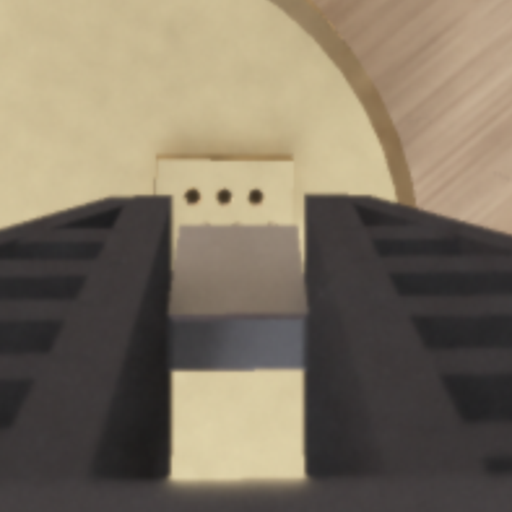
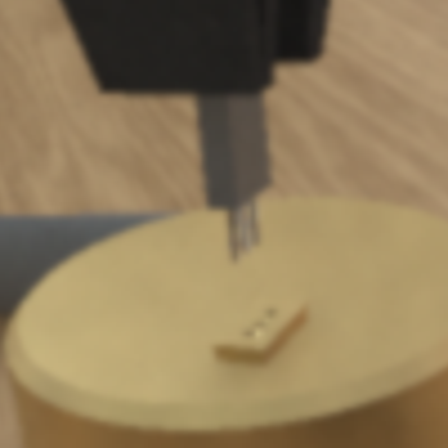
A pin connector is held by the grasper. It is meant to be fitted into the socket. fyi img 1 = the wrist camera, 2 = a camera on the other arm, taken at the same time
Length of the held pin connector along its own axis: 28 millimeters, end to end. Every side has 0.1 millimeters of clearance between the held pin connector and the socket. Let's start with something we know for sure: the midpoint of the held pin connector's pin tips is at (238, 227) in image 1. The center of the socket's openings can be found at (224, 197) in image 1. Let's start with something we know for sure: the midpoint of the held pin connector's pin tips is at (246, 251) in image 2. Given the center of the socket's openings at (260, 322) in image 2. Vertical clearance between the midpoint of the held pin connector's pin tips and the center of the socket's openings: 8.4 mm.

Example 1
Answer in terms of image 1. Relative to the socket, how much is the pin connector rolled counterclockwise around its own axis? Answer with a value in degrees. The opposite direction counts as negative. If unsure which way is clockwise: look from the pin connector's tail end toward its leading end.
2
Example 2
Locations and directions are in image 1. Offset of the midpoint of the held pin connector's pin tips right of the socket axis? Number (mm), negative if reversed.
0.6
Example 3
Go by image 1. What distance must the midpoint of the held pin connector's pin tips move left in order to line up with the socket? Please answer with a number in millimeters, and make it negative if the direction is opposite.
0.6
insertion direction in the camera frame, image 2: [0.10, 0.95, 0.28]
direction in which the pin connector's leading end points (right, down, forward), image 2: [0.09, 0.97, 0.22]
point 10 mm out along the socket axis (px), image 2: (249, 235)
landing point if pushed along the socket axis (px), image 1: (231, 201)
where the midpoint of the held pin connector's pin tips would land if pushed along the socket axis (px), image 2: (255, 324)
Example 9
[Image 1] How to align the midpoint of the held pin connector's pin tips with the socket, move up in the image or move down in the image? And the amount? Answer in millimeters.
up, 0.4 mm
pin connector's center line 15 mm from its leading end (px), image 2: (231, 112)
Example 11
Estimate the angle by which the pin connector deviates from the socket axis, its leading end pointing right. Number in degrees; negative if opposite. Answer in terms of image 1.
4
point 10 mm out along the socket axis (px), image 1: (232, 228)
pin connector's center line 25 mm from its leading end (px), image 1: (238, 329)
